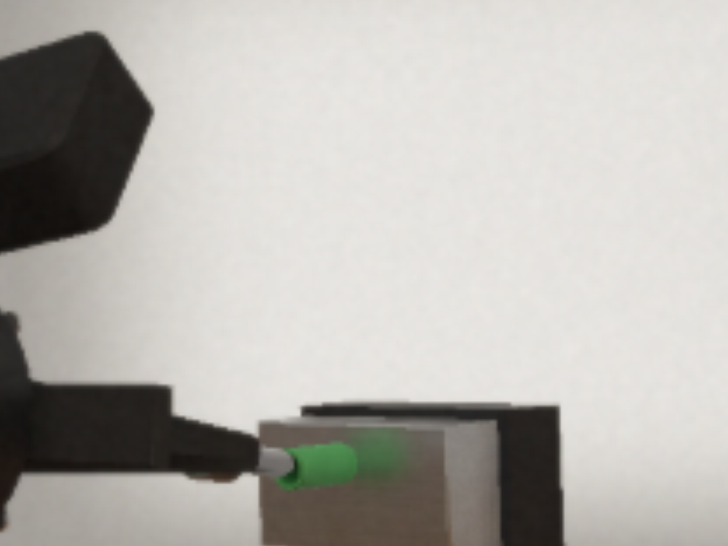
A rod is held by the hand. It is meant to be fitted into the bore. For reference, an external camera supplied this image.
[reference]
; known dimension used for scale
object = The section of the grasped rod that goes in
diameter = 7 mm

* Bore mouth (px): (287,469)
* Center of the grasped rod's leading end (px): (286,464)
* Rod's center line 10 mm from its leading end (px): (264,461)
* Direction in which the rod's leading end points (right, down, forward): [0.67, 0.11, 0.74]
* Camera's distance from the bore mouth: 54.4 cm
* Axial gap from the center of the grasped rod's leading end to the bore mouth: 8.0 mm
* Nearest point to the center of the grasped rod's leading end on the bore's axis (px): (266,472)

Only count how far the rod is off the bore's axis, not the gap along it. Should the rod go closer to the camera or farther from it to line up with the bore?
Farther

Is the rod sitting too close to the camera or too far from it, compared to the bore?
Too close

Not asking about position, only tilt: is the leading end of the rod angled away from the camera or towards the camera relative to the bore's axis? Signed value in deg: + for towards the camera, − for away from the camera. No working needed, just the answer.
-9

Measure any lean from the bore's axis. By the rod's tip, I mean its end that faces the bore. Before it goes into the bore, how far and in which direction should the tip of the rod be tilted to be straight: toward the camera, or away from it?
9° toward the camera
